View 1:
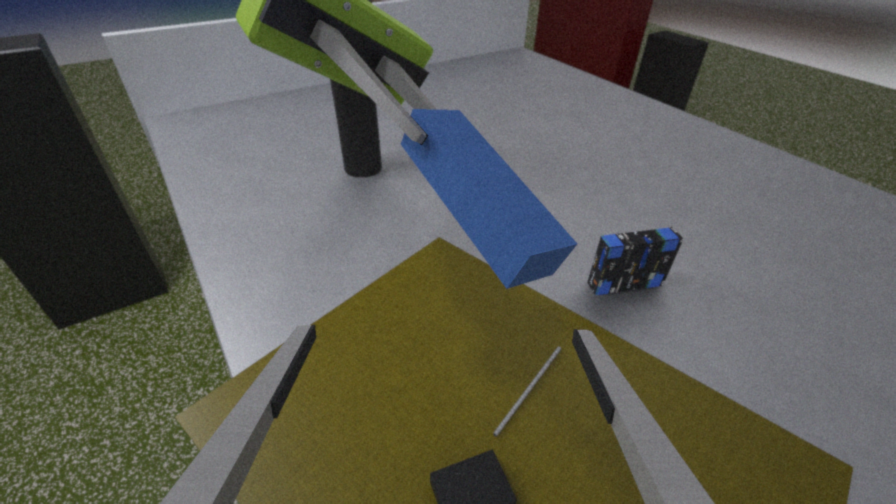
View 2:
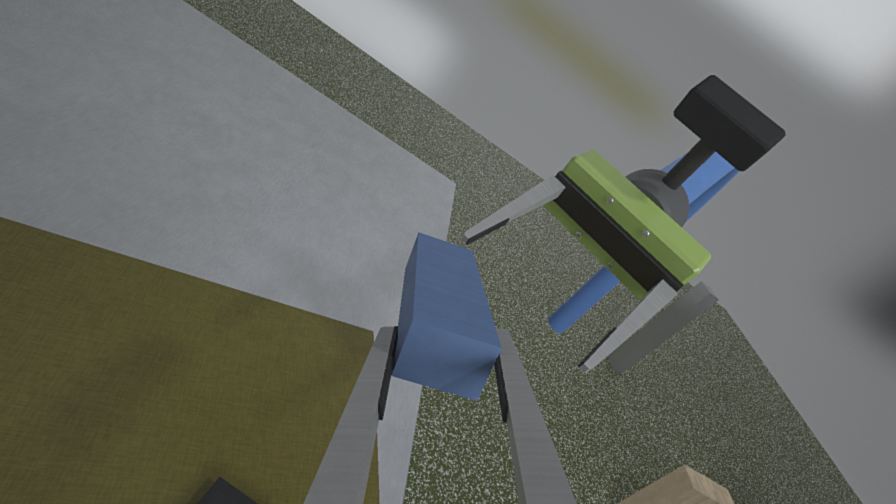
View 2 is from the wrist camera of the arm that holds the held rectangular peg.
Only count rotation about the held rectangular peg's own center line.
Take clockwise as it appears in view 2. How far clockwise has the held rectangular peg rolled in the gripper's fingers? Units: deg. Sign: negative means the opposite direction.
19

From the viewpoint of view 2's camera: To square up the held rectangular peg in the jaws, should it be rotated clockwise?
No

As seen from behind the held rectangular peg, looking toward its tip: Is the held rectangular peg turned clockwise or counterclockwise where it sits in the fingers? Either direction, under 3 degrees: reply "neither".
Clockwise

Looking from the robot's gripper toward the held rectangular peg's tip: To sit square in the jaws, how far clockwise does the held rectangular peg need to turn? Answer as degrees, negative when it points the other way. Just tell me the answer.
-19
